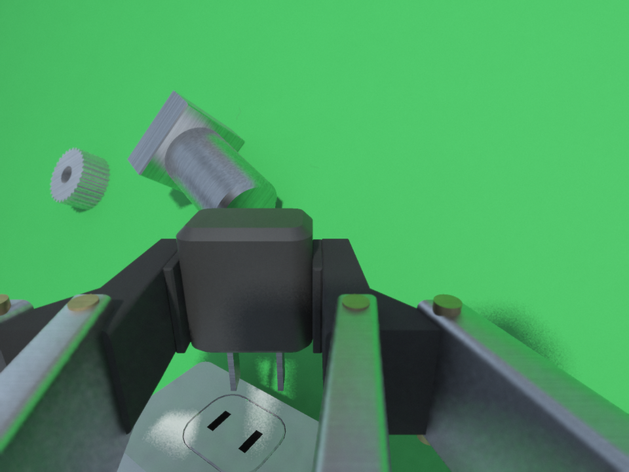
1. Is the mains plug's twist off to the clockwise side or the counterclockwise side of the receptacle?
counterclockwise
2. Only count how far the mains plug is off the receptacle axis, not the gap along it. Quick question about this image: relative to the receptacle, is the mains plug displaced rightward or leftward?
It's displaced rightward.
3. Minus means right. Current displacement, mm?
-7.8 mm
